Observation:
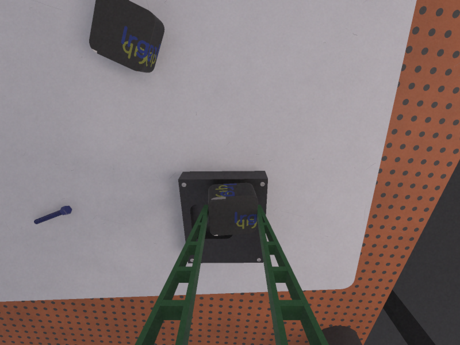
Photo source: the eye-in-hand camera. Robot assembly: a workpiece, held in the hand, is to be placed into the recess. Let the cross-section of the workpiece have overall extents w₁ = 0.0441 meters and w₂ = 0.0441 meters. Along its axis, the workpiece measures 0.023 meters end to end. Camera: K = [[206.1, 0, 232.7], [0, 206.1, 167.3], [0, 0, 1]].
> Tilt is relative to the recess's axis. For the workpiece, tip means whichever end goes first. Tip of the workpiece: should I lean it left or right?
Right.
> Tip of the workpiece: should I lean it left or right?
Right.
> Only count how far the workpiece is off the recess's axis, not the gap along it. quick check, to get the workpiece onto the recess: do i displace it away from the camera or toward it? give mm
away from the camera, 31 mm
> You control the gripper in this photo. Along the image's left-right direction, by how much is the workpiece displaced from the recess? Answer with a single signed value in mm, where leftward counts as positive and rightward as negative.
-18 mm
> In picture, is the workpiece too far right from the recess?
Yes
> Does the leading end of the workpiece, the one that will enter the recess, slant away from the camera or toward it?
toward
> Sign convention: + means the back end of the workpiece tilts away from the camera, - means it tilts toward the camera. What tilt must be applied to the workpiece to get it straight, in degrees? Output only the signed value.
-5
